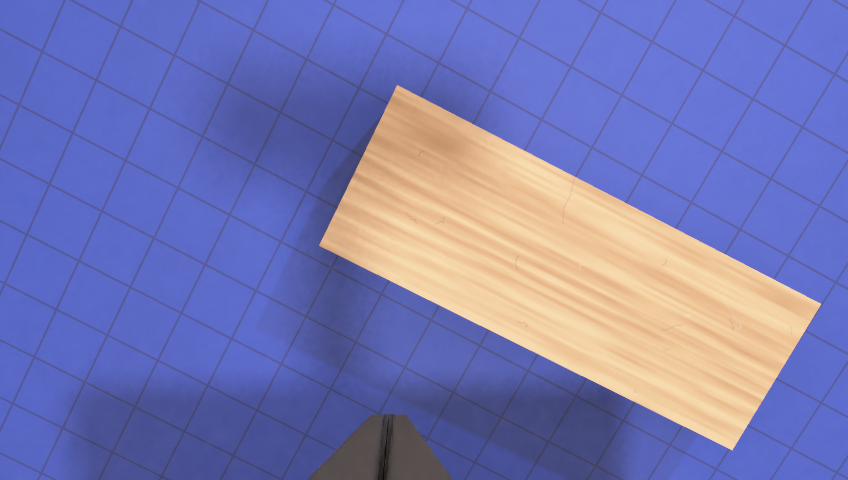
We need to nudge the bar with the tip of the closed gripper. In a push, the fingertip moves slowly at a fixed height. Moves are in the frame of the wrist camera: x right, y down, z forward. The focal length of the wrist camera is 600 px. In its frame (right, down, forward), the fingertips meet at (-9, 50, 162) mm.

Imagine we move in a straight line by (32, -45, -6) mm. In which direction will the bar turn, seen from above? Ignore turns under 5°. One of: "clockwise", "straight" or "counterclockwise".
clockwise

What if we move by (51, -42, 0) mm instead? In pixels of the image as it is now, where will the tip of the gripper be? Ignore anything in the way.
(578, 268)

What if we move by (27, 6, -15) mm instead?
(494, 468)

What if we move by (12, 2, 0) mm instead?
(433, 431)
